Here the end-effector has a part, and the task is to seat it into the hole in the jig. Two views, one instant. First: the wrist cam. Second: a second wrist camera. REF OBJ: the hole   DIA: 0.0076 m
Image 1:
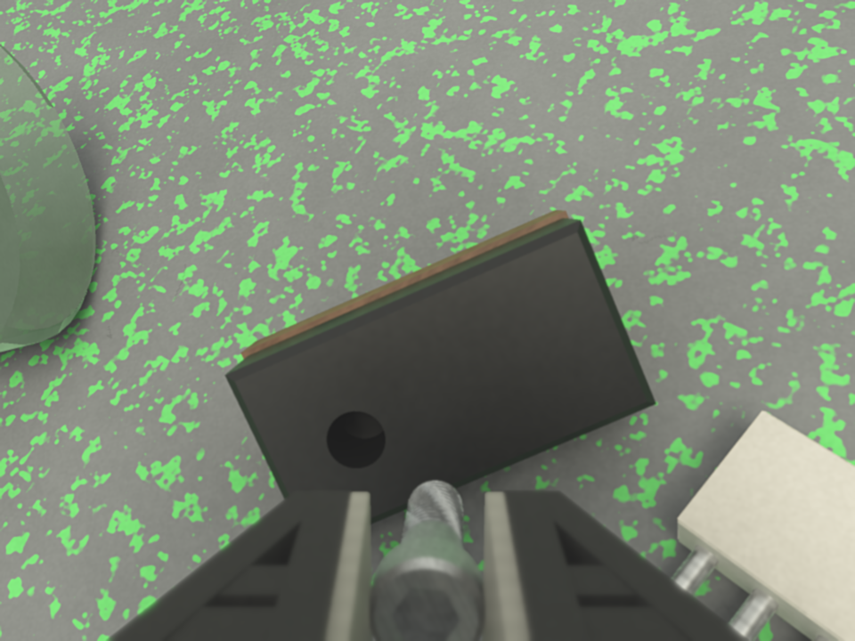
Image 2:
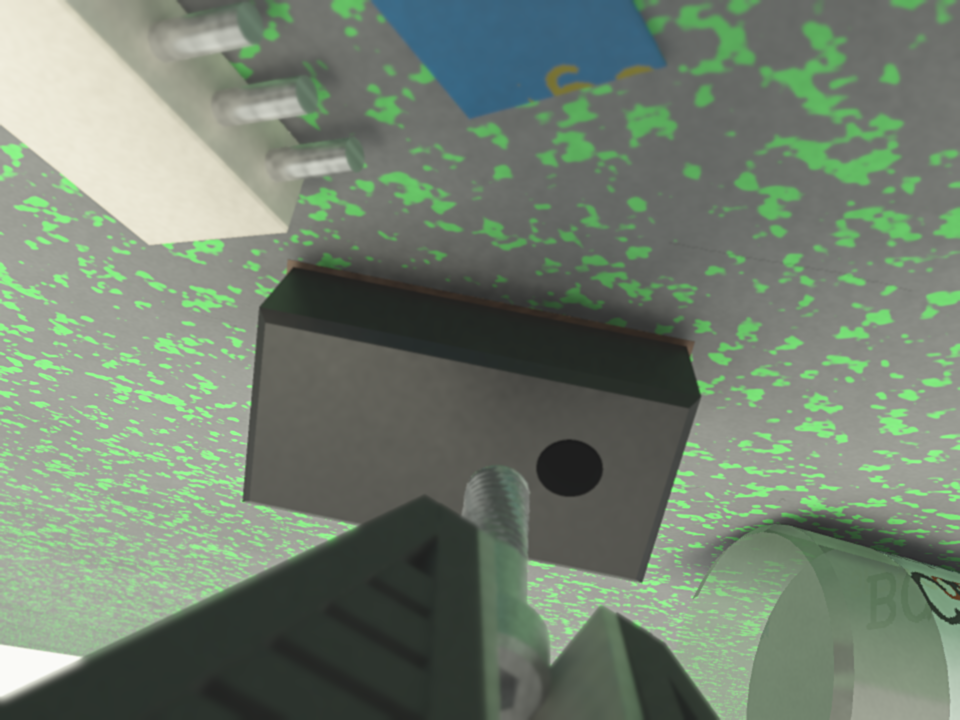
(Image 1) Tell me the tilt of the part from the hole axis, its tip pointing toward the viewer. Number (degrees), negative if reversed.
0
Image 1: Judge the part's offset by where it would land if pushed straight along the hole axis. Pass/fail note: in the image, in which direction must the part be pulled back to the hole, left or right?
Left
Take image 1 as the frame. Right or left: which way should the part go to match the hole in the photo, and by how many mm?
Left, 10.2 mm
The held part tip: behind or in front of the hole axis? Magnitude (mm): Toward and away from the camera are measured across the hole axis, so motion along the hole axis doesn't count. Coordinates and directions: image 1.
1.0 mm behind
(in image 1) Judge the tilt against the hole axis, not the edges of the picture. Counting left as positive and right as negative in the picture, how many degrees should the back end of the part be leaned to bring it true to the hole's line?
-2°
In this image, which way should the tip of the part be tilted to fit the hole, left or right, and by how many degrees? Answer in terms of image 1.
Left, 2 degrees
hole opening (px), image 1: (356, 439)
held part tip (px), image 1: (435, 506)
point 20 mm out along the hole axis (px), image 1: (339, 493)
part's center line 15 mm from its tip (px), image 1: (430, 565)
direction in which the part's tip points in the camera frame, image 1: [0.04, -0.13, 0.99]
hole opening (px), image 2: (569, 468)
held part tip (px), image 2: (497, 490)
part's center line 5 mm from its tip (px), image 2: (495, 522)
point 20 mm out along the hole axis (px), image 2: (569, 578)
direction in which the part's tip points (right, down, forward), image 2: [0.06, -0.43, 0.90]
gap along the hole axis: 17.3 mm
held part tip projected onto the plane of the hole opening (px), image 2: (508, 406)
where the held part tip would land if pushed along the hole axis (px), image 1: (434, 457)
